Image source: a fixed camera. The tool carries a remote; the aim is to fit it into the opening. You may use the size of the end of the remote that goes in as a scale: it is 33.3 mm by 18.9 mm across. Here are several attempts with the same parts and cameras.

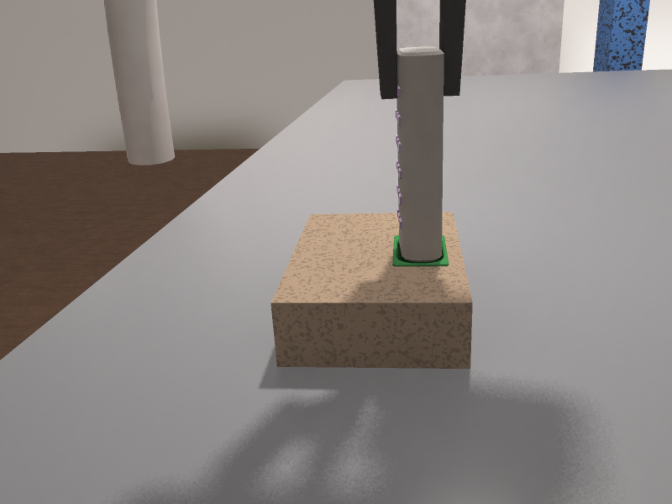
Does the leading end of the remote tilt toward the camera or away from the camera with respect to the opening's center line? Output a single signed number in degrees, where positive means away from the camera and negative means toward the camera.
0.2
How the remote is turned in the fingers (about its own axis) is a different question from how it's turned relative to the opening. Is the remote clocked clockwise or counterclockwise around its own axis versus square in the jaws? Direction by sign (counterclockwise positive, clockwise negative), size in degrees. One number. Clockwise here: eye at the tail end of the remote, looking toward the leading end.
0.0
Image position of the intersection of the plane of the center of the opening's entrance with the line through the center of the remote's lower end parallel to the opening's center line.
(419, 250)

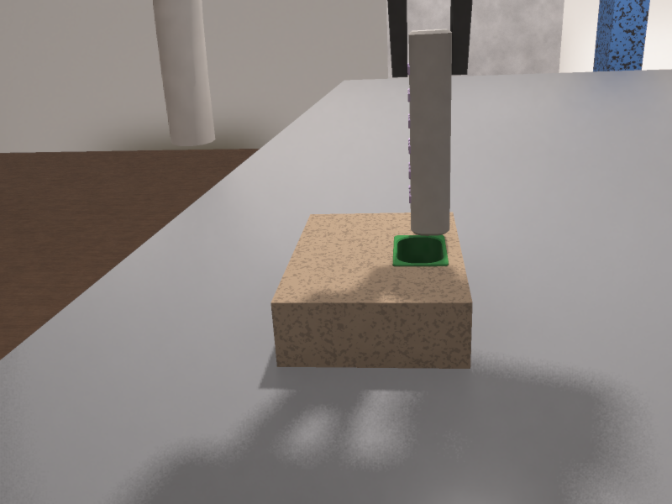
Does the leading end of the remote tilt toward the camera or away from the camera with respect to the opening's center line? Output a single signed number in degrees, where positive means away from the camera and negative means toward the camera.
-1.8
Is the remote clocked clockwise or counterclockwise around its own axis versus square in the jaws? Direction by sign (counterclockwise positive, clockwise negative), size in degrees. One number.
0.0
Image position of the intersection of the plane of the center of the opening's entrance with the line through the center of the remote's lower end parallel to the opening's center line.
(429, 239)

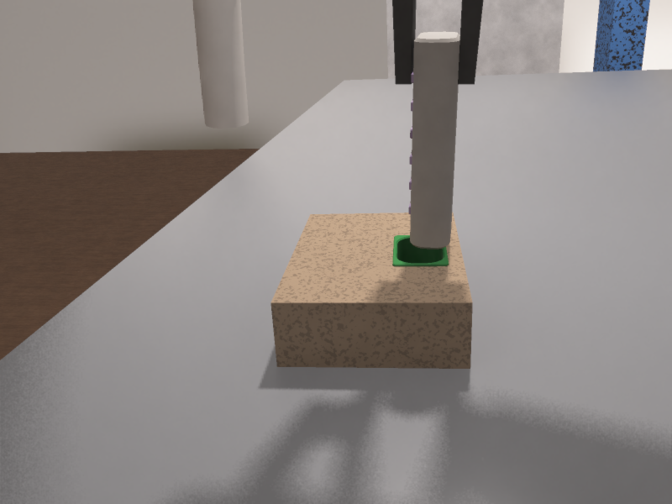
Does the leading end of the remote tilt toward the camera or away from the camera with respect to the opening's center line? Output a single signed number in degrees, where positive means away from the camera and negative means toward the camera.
2.5
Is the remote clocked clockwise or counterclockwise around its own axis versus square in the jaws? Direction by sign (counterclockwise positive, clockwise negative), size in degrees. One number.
0.0
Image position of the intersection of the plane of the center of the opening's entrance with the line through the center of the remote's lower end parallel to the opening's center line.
(430, 247)

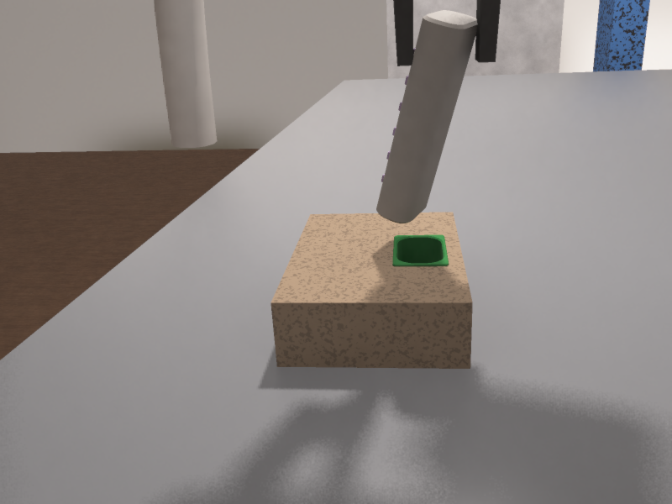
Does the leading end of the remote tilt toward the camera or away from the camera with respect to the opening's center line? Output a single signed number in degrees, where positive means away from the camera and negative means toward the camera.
8.8
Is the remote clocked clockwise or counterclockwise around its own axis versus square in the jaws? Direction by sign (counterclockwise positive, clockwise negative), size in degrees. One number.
-22.5
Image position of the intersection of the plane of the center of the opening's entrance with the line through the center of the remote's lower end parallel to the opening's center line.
(401, 240)

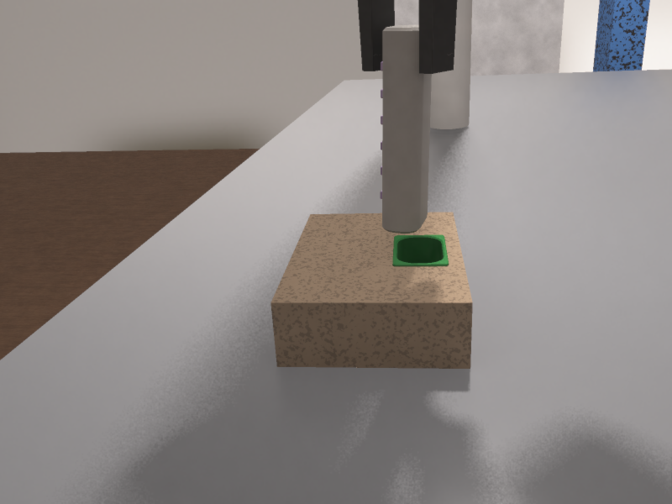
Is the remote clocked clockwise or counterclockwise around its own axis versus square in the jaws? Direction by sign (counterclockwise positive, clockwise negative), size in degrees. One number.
26.1
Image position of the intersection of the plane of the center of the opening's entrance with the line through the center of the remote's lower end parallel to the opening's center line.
(405, 240)

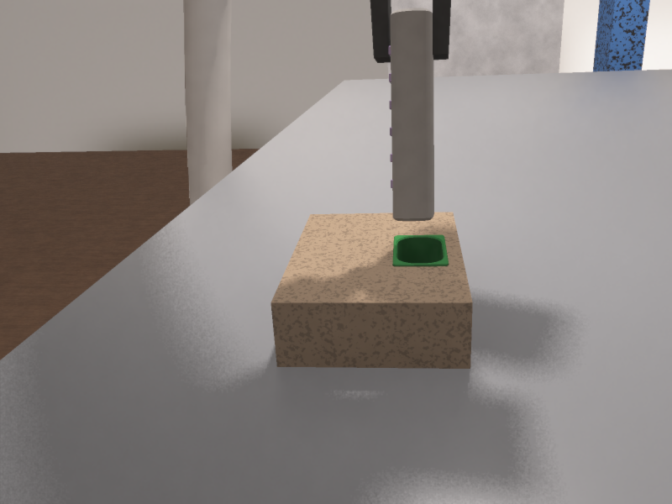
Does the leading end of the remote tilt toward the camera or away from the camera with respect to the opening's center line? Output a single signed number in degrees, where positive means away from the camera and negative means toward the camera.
-13.3
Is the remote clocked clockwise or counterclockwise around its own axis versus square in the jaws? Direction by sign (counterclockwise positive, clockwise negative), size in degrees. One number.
0.0
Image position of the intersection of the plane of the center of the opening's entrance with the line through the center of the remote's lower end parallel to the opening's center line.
(414, 248)

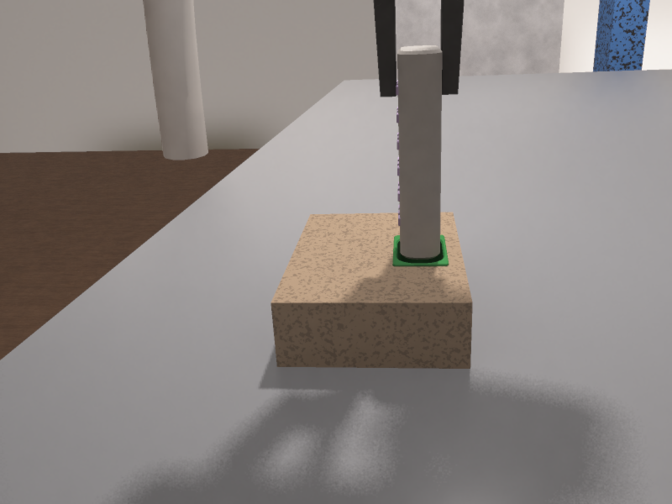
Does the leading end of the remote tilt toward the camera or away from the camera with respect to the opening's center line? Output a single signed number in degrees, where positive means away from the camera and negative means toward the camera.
0.0
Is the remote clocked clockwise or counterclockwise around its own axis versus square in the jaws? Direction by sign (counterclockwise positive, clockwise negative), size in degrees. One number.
0.0
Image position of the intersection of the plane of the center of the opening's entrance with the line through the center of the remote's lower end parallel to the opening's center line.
(419, 248)

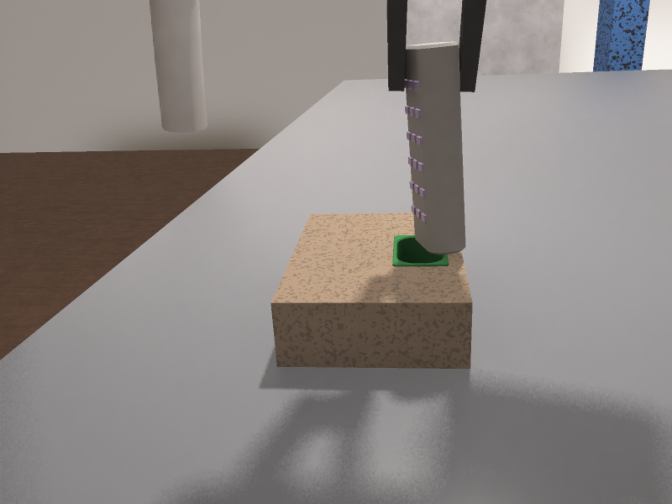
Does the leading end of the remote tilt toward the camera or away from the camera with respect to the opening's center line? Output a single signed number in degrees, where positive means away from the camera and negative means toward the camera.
-2.3
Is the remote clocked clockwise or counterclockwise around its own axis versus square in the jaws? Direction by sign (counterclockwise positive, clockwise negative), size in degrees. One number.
15.8
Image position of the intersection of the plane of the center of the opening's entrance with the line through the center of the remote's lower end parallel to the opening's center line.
(439, 248)
